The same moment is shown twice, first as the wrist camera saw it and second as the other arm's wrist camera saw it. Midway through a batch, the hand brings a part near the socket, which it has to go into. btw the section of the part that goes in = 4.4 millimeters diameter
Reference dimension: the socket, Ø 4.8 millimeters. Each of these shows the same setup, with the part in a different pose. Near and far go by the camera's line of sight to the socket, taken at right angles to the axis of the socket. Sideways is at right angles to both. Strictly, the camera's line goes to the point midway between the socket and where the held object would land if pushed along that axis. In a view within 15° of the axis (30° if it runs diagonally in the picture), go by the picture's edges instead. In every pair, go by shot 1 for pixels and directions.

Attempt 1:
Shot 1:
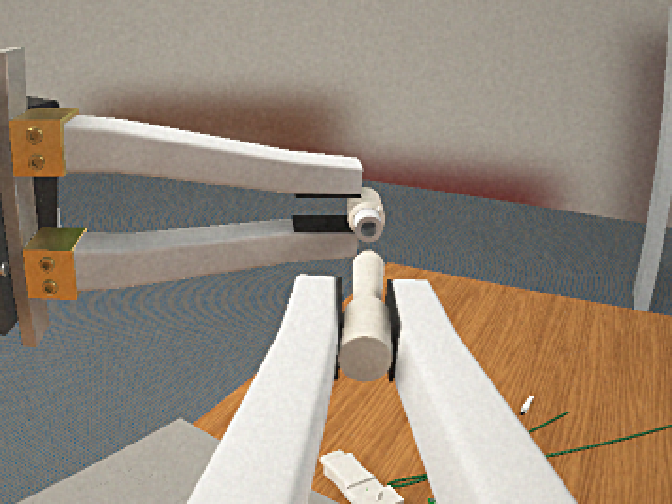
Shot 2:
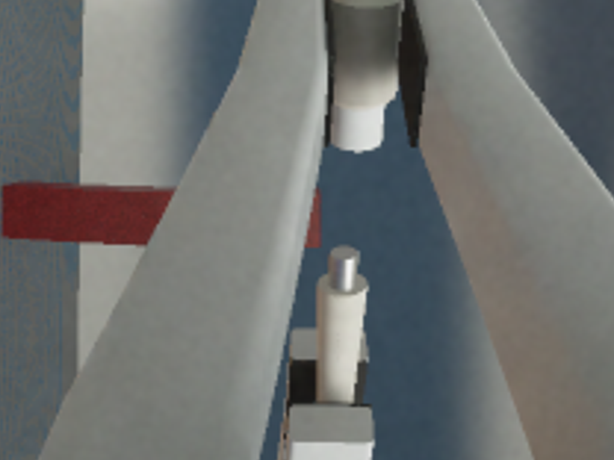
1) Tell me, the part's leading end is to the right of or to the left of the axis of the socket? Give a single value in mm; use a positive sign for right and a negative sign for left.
-1.4

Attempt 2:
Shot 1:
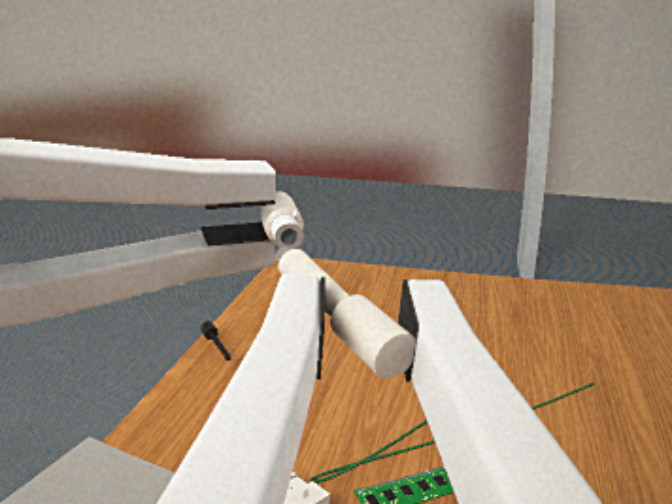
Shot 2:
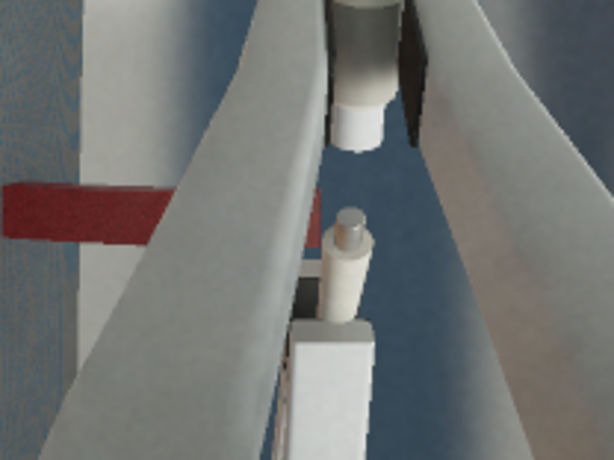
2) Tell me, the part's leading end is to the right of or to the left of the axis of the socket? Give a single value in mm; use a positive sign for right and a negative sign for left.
-3.2

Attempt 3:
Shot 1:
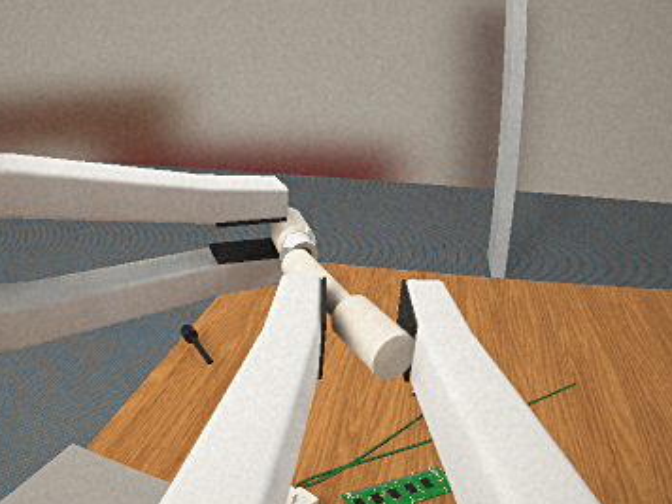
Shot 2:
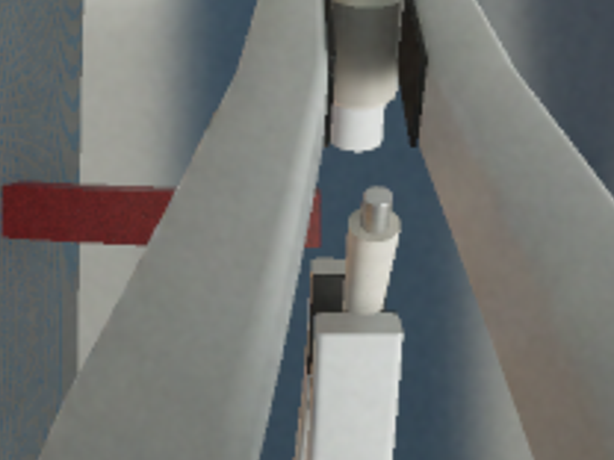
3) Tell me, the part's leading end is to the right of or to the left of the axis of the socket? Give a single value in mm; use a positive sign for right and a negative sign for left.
-3.6

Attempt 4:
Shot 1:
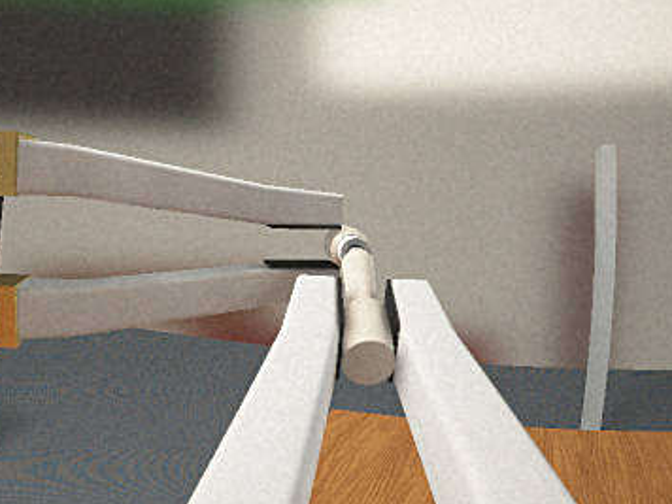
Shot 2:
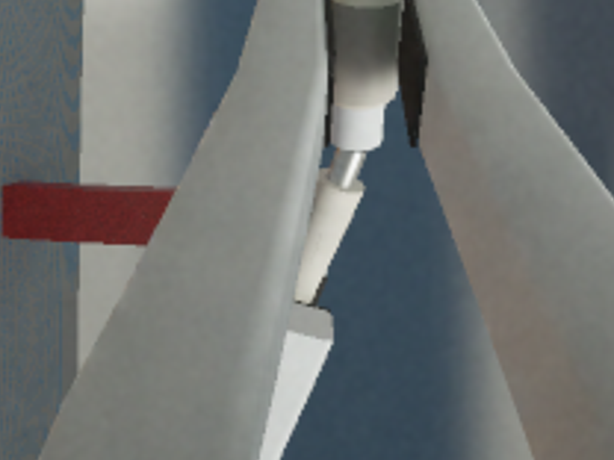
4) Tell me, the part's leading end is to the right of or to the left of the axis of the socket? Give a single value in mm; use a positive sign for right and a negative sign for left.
0.0
